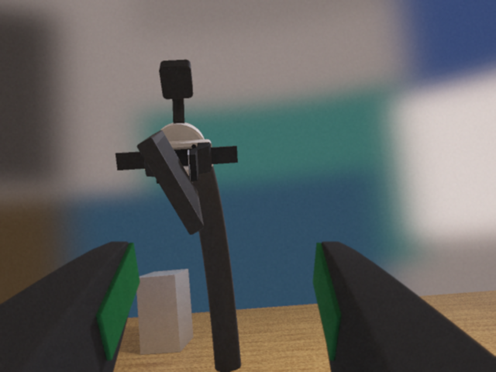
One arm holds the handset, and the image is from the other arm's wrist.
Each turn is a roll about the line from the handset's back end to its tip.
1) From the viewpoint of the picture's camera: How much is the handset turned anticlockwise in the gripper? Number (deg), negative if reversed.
25
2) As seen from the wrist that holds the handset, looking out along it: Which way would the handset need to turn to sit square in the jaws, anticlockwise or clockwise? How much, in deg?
25 degrees anticlockwise
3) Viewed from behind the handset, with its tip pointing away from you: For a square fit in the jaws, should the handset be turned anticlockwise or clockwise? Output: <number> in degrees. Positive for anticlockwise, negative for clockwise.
25
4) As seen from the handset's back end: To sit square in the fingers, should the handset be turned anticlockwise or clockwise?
Anticlockwise
